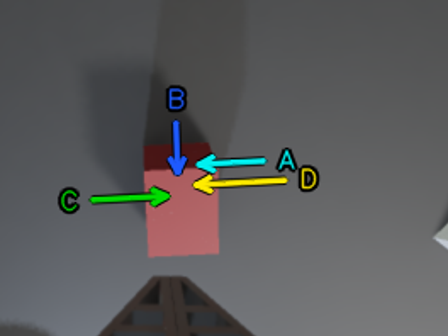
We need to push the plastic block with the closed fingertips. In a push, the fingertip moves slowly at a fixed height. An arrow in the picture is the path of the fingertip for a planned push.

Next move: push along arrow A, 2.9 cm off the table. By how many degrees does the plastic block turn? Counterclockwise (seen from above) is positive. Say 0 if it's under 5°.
24
